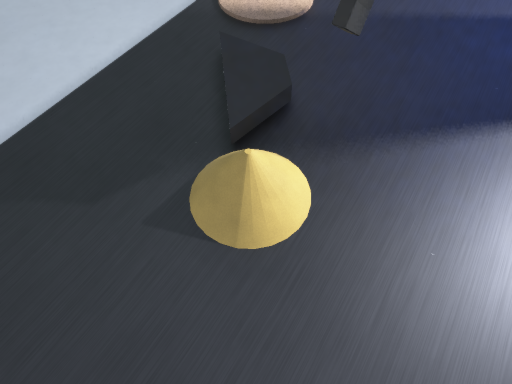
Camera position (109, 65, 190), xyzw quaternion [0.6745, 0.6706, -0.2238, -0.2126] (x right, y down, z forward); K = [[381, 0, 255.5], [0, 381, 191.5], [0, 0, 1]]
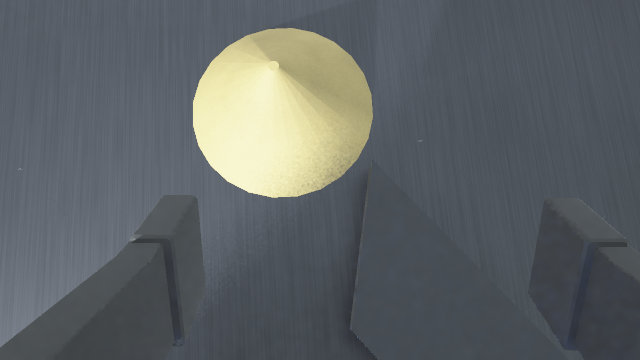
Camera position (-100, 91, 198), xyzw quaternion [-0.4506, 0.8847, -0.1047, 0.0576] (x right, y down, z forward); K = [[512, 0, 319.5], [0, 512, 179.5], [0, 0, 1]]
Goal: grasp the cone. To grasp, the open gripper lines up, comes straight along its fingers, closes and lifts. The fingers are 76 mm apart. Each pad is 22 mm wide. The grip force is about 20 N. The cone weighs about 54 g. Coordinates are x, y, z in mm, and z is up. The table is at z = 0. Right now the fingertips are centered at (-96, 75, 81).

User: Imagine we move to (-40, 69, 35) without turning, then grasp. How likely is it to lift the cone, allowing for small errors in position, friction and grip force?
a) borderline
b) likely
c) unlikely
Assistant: c

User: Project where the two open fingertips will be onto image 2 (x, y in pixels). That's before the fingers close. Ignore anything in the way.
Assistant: (158, 116) and (382, 117)

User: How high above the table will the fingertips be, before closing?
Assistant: 35 mm
